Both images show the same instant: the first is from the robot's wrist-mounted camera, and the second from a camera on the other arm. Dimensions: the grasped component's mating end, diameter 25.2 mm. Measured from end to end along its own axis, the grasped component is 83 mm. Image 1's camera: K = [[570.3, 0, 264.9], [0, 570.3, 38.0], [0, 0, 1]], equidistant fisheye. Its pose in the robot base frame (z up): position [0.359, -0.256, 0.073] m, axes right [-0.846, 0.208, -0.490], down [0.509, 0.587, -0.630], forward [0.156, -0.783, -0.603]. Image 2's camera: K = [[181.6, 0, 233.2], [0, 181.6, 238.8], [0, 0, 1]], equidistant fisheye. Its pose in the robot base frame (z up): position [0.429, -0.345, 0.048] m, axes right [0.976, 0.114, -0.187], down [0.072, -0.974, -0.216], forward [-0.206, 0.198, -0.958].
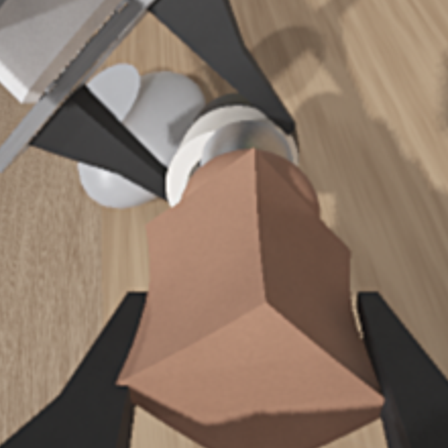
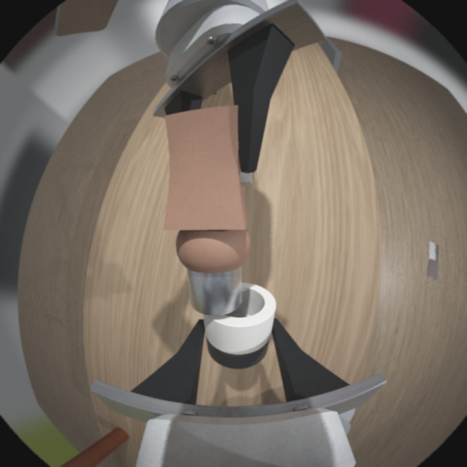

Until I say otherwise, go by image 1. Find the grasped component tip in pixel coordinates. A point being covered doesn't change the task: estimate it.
[246, 159]
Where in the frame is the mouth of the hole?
[231, 192]
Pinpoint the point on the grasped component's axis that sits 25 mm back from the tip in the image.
[248, 208]
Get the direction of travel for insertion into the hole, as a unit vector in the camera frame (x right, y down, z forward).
[0.06, -0.20, 0.98]
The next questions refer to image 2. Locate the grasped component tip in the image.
[216, 302]
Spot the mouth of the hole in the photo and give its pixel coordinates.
[239, 300]
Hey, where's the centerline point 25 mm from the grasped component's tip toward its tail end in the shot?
[213, 253]
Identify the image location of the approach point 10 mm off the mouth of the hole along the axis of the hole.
[239, 284]
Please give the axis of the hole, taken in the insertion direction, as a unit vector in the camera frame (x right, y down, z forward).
[-0.01, 0.95, 0.30]
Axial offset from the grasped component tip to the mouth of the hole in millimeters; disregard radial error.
2.6 mm
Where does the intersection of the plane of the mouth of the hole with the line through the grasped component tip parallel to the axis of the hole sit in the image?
[216, 306]
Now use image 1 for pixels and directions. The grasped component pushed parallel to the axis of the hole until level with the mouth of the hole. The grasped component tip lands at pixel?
[247, 155]
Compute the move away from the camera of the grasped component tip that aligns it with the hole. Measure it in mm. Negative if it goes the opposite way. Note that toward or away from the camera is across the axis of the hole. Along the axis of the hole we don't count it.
12.4
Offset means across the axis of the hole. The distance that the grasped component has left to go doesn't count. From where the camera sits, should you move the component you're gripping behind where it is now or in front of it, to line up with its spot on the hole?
Behind
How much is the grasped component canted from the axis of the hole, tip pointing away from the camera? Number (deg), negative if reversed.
-3
